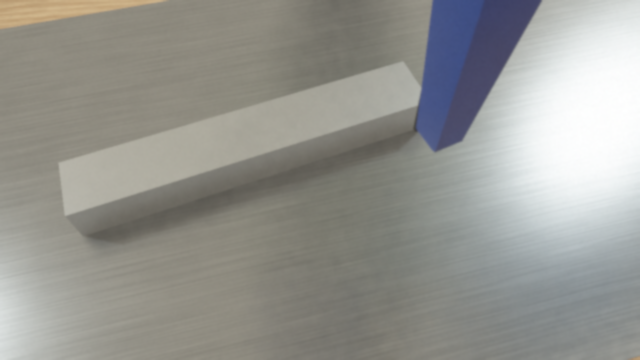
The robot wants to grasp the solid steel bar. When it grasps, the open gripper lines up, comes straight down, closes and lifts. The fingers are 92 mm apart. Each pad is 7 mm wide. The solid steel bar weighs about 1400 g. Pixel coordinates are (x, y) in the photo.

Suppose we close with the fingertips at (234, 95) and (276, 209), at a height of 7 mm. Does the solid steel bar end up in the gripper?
Yes
